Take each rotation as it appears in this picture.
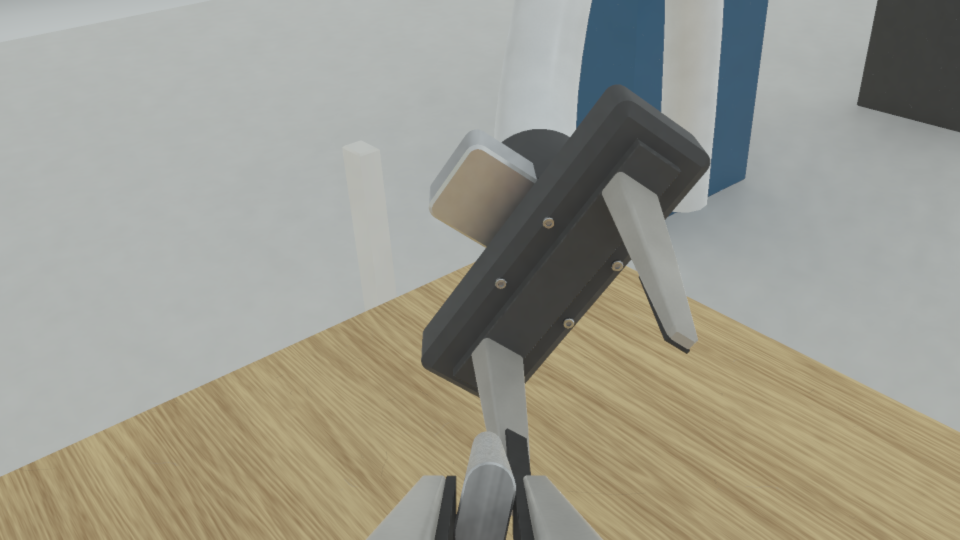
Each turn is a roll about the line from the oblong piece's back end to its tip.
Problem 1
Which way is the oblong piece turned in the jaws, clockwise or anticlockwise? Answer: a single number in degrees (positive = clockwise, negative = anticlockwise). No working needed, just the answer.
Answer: 12.6

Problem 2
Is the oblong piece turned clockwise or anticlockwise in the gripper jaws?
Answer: clockwise
